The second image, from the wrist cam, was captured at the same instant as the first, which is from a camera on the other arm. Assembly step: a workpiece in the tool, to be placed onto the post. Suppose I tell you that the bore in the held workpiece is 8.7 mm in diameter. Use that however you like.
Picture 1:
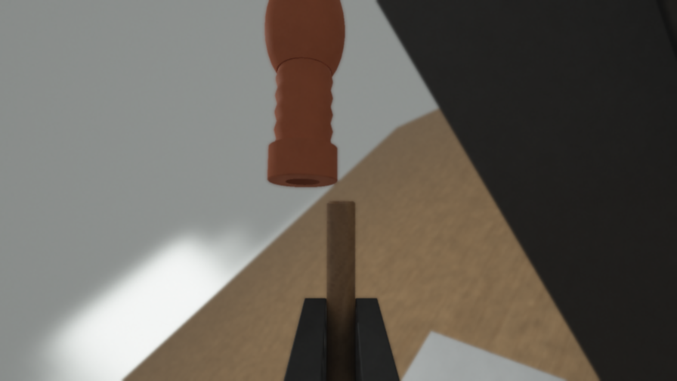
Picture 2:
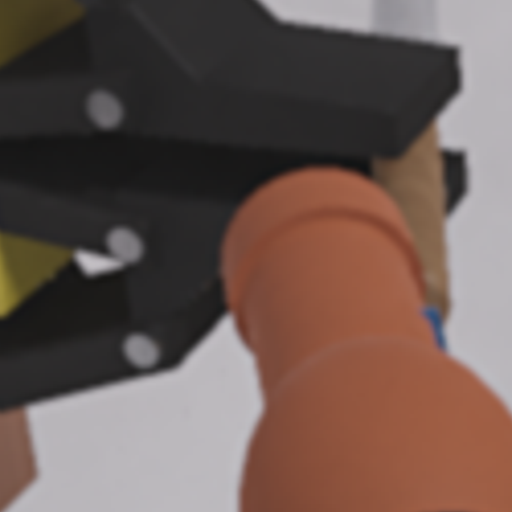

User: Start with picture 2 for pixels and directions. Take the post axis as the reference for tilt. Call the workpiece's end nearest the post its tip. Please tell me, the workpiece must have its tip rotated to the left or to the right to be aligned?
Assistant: To the right.
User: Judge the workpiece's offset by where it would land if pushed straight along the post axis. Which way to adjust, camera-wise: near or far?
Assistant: Far.
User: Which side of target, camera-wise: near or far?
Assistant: Near.
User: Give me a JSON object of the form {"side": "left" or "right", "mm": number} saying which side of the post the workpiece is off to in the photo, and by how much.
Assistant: {"side": "left", "mm": 9.3}
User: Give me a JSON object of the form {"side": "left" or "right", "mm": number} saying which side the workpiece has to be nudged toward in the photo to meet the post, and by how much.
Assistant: {"side": "right", "mm": 9.3}
